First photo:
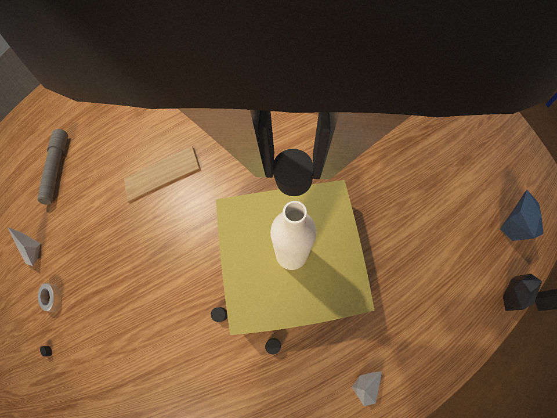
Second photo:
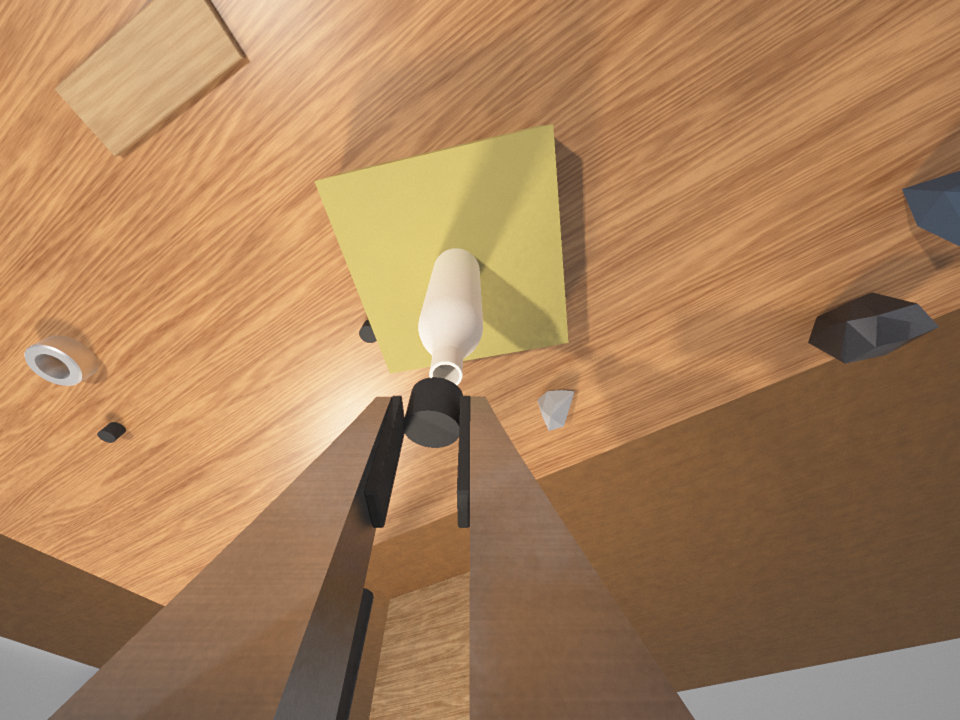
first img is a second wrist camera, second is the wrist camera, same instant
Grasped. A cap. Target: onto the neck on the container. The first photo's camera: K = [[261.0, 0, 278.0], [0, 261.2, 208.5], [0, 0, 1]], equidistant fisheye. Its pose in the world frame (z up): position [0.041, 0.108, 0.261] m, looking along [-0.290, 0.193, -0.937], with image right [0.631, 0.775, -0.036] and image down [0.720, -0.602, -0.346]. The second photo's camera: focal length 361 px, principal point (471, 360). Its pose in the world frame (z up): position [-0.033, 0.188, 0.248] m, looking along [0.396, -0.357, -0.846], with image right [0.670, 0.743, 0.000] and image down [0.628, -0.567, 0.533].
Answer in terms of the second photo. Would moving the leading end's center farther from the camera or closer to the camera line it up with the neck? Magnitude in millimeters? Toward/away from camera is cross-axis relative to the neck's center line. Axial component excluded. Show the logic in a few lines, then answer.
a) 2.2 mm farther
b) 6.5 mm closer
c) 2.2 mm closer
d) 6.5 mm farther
The second photo: leading end at (437, 395), neck at (445, 375)
The first photo: leading end at (294, 178), neck at (294, 211)
Let g be the gap along the axis, d the offset away from the second photo's camera, and s the offset to the right in the second photo
s ≈ -1.8 mm
In the second photo it looks 5.8 mm out along the axis: 0.57 g + 0.82 d + 0.01 s = 5.8
In the first photo it looks 12.9 mm out along the axis: 0.34 g - 0.94 d - 0.09 s = 12.9
Solving: g = 19.5 mm, d = -6.5 mm
Answer: d

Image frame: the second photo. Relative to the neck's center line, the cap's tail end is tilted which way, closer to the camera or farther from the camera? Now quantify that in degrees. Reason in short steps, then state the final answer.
Leading end at (437, 395)
10 mm back along its center line: (432, 423)
If it were straight, that would be at (434, 420)
The difference has a component of 4.1 px farther from the camera
At about 2.95 px/mm, that's 4.1 / 2.95 = 1.4 mm
Its tail end leans asin(1.4 / 10) = 8° that way, so its leading end points closer to the camera
Answer: farther, 8 deg

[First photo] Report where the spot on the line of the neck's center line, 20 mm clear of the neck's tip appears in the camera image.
(296, 194)

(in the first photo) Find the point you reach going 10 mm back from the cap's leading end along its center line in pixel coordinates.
(293, 169)

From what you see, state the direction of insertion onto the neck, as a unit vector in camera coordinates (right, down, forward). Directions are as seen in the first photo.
[0.04, 0.35, 0.94]

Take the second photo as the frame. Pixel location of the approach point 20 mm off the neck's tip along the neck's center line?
(441, 415)

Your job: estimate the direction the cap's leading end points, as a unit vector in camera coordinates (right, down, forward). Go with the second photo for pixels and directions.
[0.05, -0.64, 0.77]

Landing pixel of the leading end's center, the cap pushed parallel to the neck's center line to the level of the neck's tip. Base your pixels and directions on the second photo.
(442, 358)

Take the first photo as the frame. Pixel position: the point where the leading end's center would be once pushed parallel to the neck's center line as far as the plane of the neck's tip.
(293, 197)
